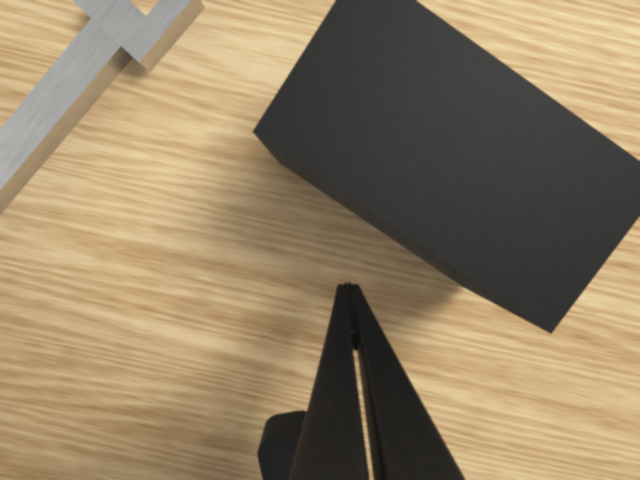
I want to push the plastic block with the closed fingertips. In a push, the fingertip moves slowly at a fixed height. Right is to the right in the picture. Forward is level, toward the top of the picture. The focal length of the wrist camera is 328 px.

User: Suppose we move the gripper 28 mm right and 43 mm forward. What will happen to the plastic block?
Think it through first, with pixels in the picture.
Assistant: The push goes from (347, 290) to (420, 180).
In the picture, it goes mostly up.
The center of mass is at (426, 169). Projected to the push's height, it's at (431, 167).
The push's line passes through the center of mass.
Pushing up, through the center of mass, slides it with almost no turn.
Answer: It slides along with almost no turn.
